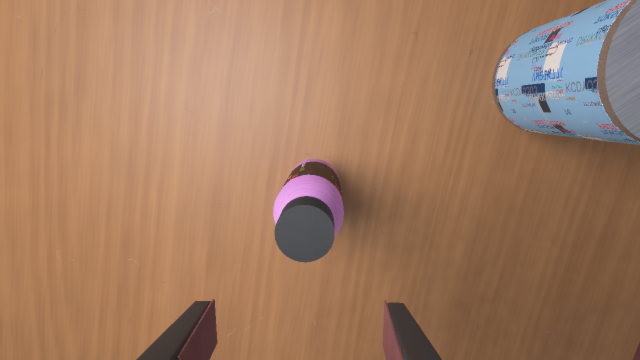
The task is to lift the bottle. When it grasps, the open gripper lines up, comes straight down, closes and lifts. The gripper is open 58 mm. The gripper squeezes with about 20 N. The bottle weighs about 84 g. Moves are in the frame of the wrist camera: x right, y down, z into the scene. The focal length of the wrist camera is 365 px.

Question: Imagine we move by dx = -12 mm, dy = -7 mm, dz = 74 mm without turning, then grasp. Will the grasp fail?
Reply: Yes

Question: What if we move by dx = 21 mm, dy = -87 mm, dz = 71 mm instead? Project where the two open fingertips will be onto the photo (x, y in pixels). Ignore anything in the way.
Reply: [291, 111] and [398, 111]

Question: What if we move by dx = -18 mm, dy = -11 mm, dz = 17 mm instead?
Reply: [182, 276] and [329, 277]

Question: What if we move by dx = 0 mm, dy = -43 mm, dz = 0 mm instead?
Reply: [216, 196] and [383, 196]
